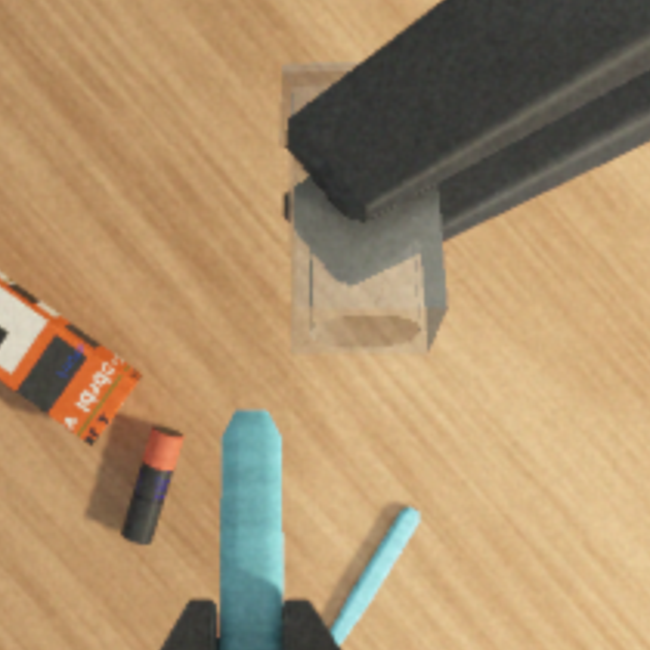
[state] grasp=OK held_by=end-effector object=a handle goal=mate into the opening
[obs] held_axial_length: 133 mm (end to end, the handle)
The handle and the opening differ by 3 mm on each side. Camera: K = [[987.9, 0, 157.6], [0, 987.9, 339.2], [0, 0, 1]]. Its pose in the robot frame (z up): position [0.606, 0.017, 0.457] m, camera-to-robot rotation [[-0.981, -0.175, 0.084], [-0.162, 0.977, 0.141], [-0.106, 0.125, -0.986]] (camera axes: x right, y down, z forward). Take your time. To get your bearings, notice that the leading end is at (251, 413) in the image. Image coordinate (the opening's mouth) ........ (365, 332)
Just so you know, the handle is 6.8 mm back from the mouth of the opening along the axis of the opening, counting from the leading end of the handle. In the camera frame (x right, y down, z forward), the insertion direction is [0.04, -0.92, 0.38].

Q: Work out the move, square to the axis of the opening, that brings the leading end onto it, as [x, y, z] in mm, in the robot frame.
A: [-14.4, -10.5, 13.4]
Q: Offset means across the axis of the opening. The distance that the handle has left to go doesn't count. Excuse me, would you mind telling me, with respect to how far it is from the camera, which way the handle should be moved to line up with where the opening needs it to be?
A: Nearer the camera
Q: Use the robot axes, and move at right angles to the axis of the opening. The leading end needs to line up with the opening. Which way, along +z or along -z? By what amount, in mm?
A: +z, 13.4 mm
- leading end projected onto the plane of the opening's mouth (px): (251, 371)
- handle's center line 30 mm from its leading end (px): (251, 614)
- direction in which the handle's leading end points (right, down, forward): [0.04, -0.92, 0.38]
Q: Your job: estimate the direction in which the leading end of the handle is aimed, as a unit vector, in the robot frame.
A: [0.16, -0.85, -0.50]
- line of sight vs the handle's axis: 72°
